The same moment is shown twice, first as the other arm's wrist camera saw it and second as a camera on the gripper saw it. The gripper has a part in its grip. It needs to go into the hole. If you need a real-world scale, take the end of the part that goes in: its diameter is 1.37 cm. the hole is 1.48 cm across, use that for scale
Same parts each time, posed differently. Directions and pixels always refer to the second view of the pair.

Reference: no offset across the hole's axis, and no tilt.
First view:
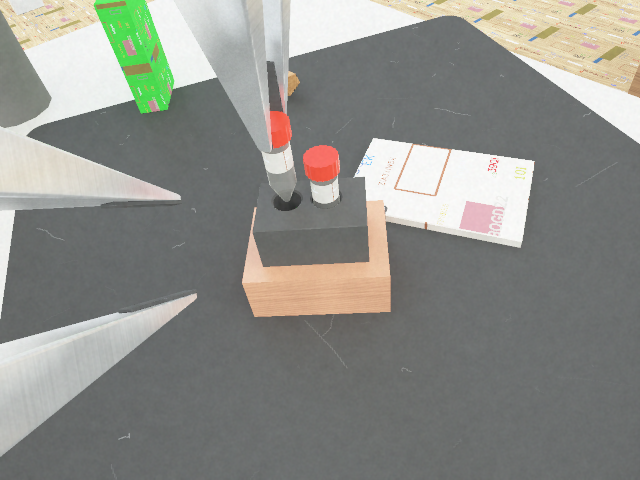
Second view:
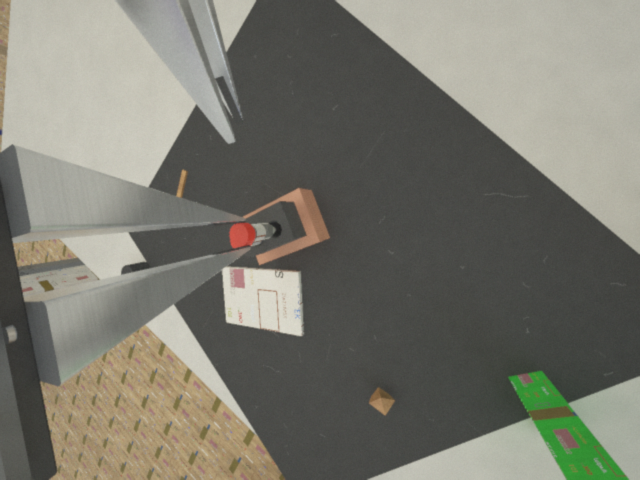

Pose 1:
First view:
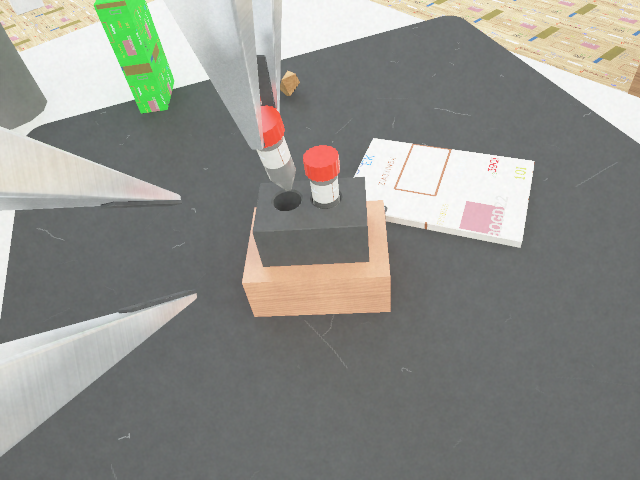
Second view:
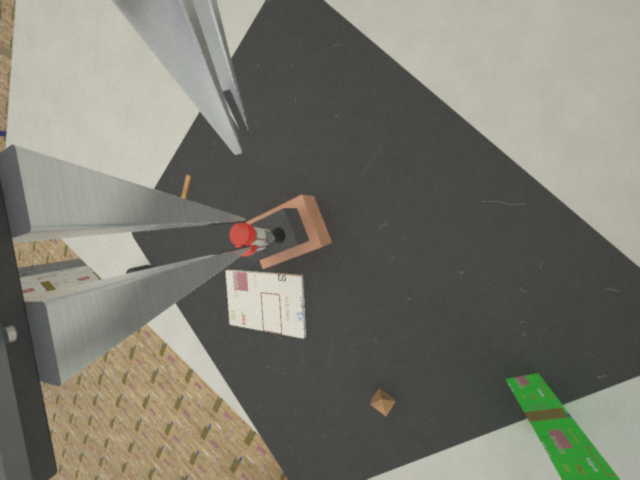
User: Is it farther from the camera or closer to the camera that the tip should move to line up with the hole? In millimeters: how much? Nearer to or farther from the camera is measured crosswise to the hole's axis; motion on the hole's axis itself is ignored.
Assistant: 1.6 mm closer
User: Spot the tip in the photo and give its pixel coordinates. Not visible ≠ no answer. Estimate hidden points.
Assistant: (273, 238)

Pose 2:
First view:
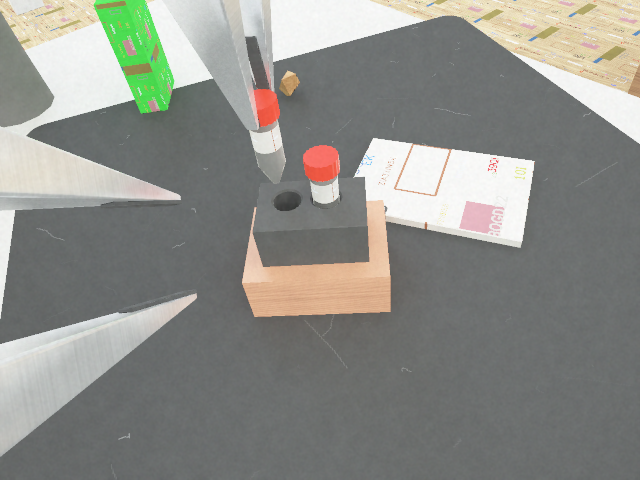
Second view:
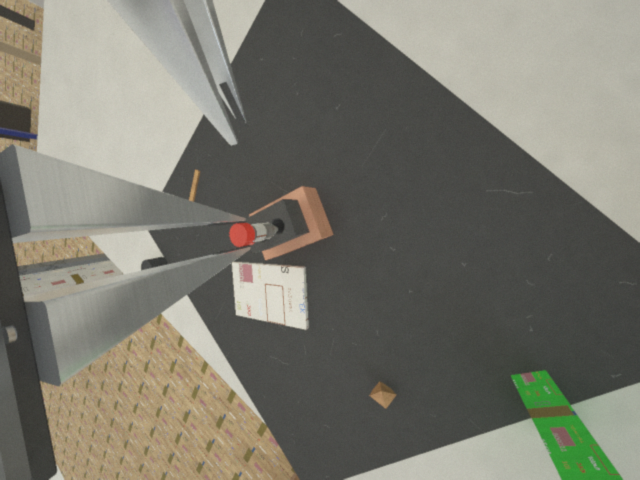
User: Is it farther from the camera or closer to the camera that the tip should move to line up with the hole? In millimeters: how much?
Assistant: 4.9 mm farther
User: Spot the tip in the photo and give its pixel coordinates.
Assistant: (276, 229)

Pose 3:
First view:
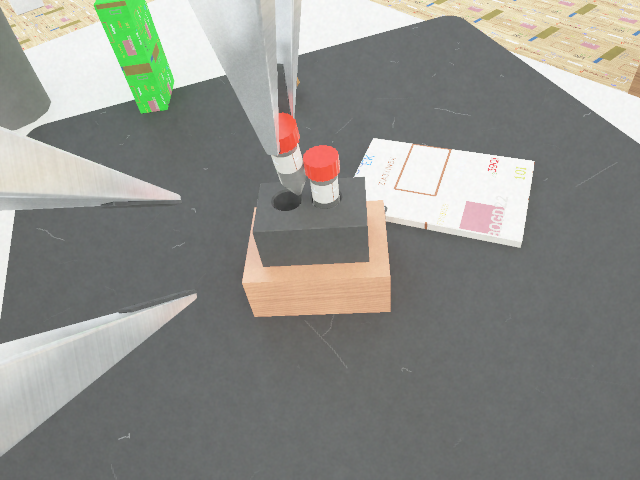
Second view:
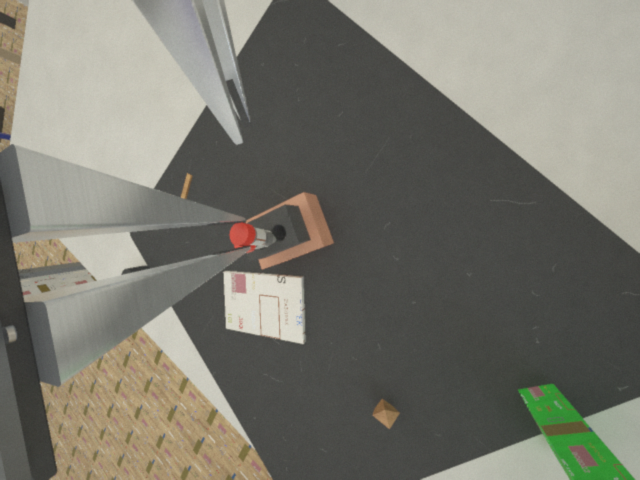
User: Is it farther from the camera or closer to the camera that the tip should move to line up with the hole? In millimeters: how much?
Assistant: 4.5 mm closer
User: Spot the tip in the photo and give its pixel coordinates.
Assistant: (274, 239)
